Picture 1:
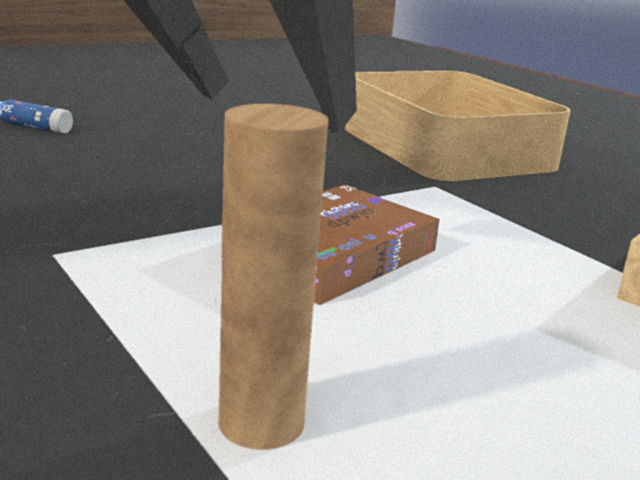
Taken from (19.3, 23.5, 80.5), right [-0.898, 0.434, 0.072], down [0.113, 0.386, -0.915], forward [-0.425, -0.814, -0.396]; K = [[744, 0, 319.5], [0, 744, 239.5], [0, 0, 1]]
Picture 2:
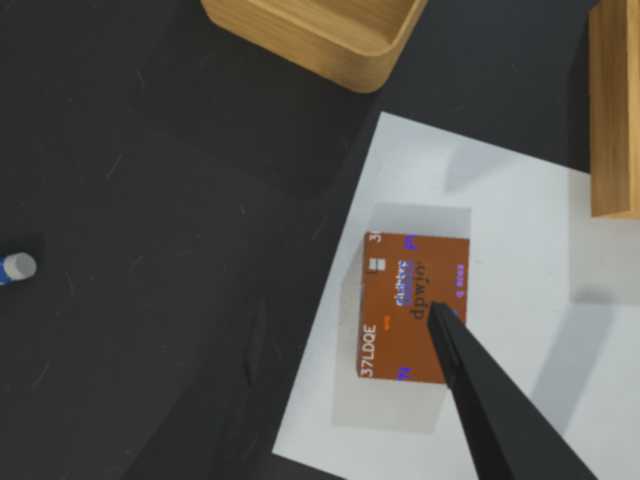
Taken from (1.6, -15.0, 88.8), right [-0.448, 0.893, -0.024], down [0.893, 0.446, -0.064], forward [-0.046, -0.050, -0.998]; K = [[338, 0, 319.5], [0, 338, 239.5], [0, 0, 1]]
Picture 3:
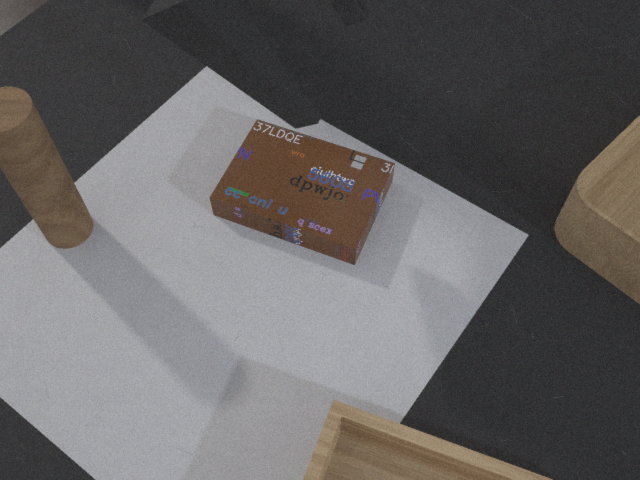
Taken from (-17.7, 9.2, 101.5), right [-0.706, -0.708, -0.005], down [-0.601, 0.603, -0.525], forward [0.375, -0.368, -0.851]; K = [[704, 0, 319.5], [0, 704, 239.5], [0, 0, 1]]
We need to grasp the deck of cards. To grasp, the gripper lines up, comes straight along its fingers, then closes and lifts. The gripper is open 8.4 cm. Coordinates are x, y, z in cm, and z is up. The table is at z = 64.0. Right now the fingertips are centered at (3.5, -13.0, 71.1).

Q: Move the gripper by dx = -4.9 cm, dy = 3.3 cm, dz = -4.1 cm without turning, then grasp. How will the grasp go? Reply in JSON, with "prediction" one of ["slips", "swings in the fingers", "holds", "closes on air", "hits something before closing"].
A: {"prediction": "closes on air"}
